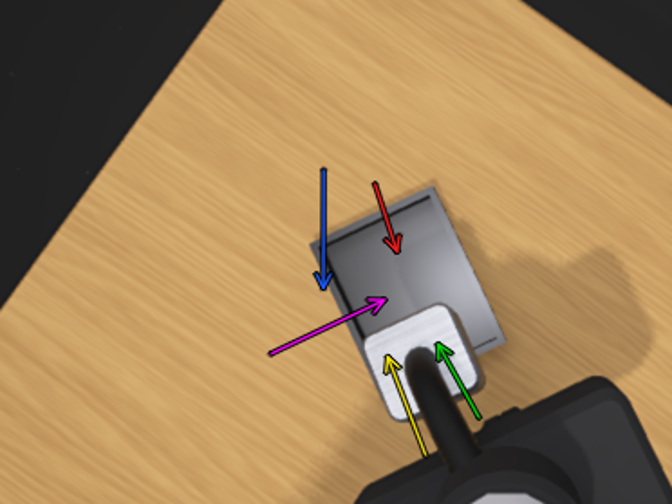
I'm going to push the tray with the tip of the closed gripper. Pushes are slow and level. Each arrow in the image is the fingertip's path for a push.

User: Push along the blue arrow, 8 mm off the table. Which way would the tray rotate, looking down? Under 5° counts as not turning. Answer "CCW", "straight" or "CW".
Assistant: CCW
